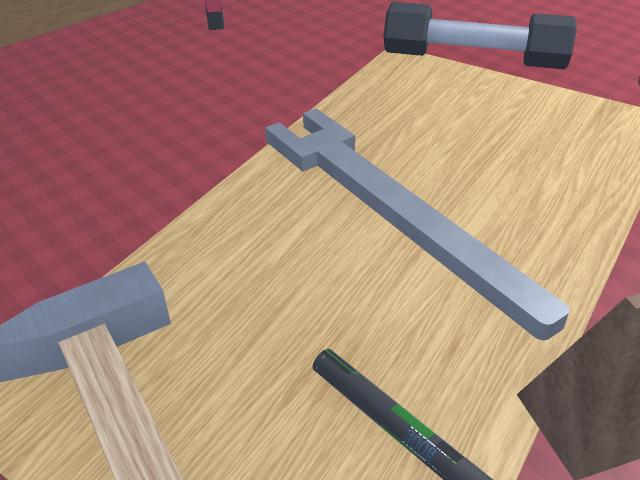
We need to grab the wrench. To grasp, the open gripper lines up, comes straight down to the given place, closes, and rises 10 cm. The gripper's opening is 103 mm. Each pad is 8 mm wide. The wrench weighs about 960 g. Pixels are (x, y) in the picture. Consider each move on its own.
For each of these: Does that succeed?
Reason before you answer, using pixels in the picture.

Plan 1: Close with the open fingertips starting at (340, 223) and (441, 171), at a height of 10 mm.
Way in: clear.
The fingers overlap it by 4 mm from their tips.
Width at the pads: 24 mm
Once gripped, the pads press on it head-on.
Weight: about 960 g
Center of mass: (389, 198), 2 mm horizontally from the middle of where it's gripped
The pads can hold that.
Answer: Yes

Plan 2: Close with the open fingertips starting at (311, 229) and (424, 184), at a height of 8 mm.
Way in: clear.
The fingers overlap it by 6 mm from their tips.
Width at the pads: 24 mm
Once gripped, the pads press on it head-on.
Weight: about 960 g
Center of mass: (389, 198), 1 mm horizontally from the middle of where it's gripped
The pads can hold that.
Answer: Yes

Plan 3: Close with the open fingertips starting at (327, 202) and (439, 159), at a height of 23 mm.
Way in: clear.
Between the pads: nothing. They close 8 mm short of it.
Answer: No
